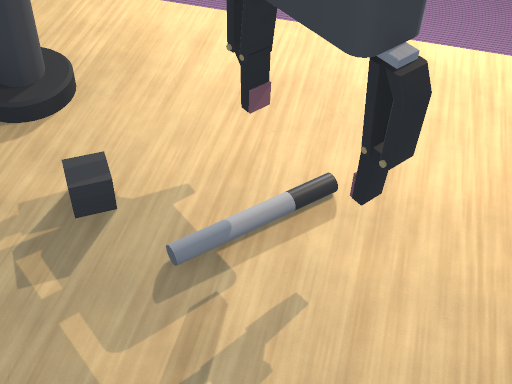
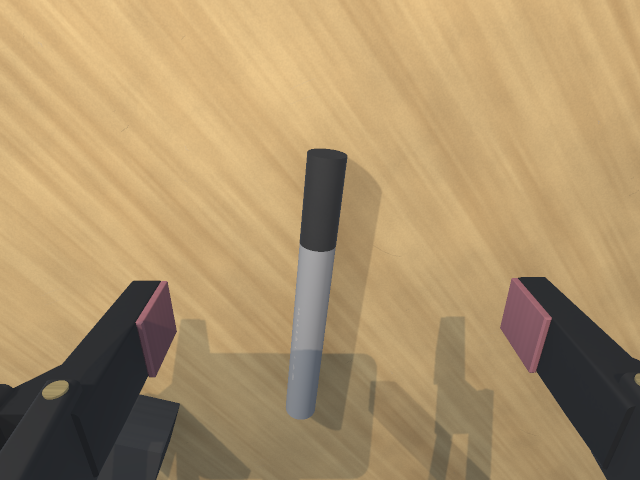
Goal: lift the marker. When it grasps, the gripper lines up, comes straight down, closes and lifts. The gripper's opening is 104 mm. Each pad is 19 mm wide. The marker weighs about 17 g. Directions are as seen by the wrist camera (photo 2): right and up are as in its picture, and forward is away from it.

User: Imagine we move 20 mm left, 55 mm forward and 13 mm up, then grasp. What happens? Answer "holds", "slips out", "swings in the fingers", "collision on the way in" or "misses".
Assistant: holds

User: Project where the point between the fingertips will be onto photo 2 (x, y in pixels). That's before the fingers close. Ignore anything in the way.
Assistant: (290, 255)

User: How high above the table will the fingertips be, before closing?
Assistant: 8 mm
